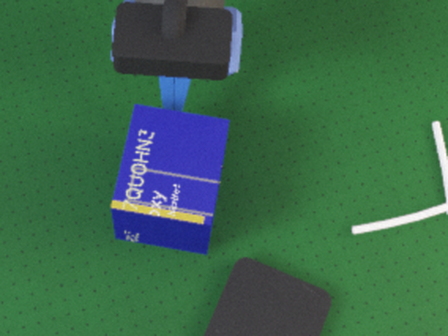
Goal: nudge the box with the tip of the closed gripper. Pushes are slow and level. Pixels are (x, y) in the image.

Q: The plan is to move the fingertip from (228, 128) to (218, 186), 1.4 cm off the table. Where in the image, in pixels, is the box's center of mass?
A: (171, 180)

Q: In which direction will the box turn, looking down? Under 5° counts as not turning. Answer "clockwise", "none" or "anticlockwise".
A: clockwise
